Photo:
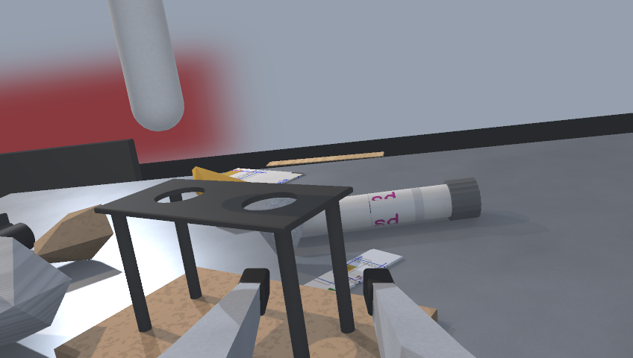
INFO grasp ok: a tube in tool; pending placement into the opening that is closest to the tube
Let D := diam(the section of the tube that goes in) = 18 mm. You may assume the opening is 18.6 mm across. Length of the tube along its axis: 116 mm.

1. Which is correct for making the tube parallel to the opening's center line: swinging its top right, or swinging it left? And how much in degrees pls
0.5° right
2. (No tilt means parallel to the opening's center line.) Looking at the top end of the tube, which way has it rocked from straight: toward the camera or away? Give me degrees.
Away from the camera, 7.6°
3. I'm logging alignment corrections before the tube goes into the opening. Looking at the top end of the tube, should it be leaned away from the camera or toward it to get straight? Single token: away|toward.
toward
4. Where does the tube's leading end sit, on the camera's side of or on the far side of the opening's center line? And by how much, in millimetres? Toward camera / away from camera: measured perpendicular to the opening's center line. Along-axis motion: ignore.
1.6 mm to the camera's side
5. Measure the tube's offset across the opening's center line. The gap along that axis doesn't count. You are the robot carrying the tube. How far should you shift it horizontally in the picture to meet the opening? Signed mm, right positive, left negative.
+1.2 mm
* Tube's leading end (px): [163, 130]
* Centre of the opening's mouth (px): [179, 194]
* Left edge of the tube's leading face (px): [158, 131]
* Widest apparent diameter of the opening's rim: 52 px
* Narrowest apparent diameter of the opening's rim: 12 px
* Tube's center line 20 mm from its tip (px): [150, 73]
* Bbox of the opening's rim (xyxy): [153, 187, 205, 202]
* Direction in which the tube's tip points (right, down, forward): [0.18, 0.98, 0.13]
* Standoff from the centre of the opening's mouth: 24.4 mm
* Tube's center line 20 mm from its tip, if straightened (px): [151, 73]
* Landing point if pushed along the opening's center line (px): [176, 196]
